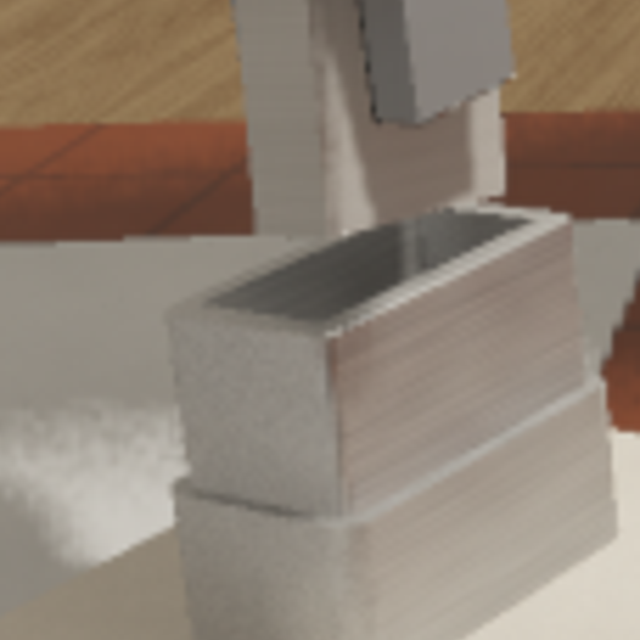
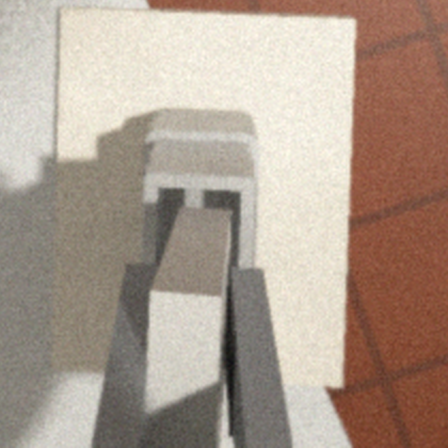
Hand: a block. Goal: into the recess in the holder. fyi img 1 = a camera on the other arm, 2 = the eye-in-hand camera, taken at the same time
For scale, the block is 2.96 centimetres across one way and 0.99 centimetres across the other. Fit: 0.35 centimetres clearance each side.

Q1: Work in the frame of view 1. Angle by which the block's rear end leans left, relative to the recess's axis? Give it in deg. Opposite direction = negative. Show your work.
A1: Leading end at (385,213)
10 mm back along its center line: (377,120)
If it were straight, that would be at (374,123)
The difference has a component of 3.2 px right
At about 9.48 px/mm, that's 3.2 / 9.48 = 0.3 mm
Its rear end leans asin(0.3 / 10) = 2° that way, so its leading end points left
Answer: -2

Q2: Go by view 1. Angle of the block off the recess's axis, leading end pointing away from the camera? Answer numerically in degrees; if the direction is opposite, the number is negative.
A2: -8

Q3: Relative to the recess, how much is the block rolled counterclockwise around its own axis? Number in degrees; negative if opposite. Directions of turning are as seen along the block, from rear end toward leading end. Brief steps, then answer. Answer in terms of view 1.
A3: Across its leading end, its midline runs from (350,212) to (420,215)
Matched to the recess, that would run from (350,212) to (420,215)
So it's rolled about 0°
Answer: 0
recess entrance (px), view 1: (373,260)
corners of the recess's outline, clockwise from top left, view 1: (198,304), (418,204), (538,219), (321,323)
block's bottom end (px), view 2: (203,287)
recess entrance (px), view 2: (196,279)
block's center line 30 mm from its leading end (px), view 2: (186,378)
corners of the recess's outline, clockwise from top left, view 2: (157,186), (241,190), (235,371), (152,366)
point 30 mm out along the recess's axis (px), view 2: (190,387)
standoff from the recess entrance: 5.0 mm
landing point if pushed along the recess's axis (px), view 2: (203,273)
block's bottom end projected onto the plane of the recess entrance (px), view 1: (390,258)

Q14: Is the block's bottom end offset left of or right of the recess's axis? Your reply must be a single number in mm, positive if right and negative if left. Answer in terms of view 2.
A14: 1.3

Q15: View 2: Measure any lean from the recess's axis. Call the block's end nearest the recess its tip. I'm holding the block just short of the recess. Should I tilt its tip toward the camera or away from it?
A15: Toward the camera.

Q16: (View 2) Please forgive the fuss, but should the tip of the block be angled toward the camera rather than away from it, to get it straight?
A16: Yes

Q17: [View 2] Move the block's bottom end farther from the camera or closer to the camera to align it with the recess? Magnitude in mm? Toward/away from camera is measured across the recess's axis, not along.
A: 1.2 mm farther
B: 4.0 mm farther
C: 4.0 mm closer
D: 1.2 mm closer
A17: A
